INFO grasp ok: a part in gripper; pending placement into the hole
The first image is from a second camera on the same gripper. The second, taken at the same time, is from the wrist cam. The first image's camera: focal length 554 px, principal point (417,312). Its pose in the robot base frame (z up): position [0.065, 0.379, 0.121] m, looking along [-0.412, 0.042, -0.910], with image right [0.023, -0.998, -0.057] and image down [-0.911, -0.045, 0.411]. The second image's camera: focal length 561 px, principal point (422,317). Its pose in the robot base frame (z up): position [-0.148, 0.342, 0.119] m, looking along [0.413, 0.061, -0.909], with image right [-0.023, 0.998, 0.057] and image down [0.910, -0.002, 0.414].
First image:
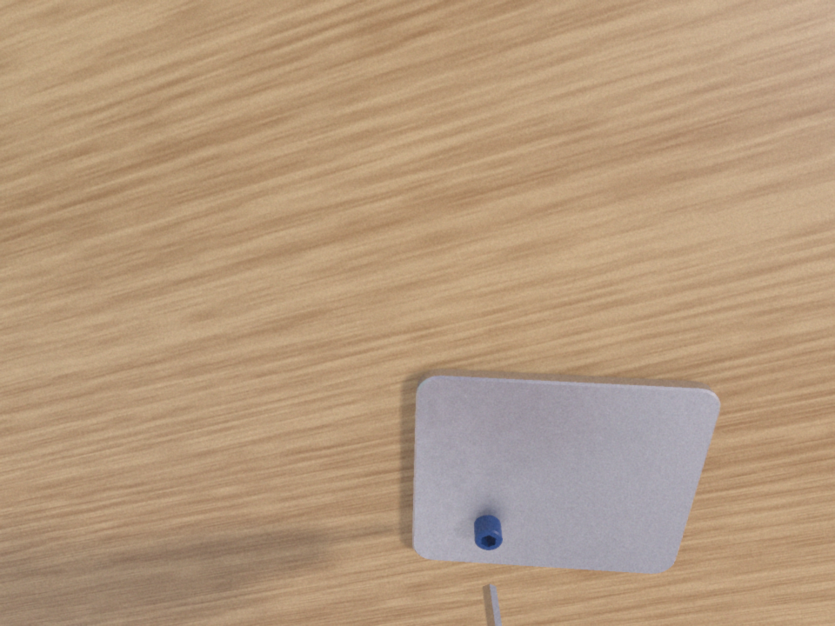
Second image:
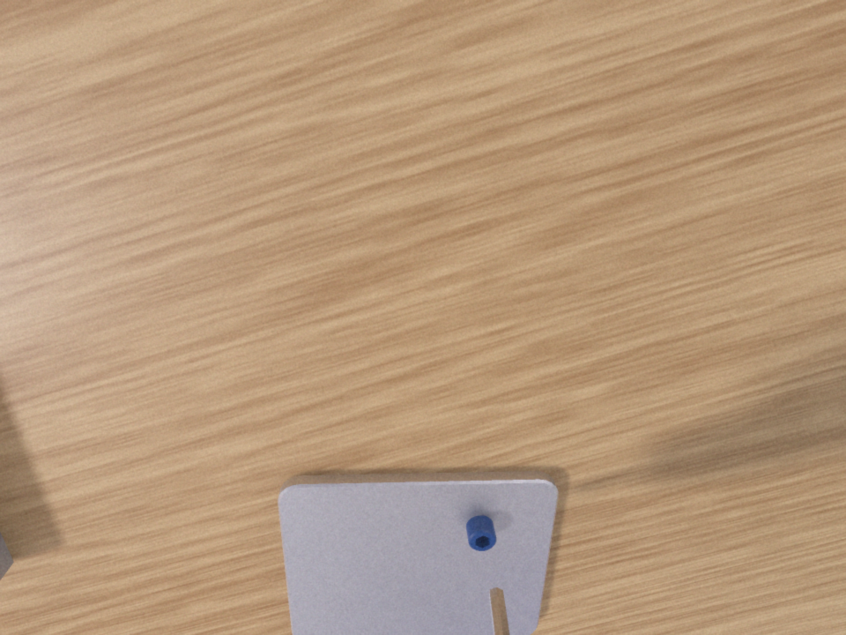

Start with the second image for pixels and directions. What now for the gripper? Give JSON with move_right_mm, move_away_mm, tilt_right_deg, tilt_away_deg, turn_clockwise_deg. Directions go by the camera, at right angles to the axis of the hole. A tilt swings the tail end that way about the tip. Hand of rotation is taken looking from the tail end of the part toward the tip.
{"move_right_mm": -0.7, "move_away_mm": -0.5, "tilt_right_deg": 3, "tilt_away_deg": 1, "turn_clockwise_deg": 1}
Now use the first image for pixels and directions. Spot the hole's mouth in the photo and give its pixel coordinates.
(488,541)
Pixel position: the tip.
(489,588)
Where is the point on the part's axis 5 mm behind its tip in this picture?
(491,608)
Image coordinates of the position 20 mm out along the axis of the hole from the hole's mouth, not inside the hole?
(494,614)
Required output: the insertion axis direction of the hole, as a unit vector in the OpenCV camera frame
[0.06, -0.41, 0.91]
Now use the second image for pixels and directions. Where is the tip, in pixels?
(495,591)
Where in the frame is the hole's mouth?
(482,541)
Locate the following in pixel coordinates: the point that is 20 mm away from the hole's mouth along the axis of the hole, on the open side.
(497,615)
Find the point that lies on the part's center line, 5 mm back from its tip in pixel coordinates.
(498,612)
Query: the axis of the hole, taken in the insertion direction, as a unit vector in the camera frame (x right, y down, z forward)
[-0.06, -0.41, 0.91]
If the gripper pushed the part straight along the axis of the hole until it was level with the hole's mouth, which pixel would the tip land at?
(485,542)
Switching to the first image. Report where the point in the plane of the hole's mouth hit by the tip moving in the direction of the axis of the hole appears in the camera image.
(485,540)
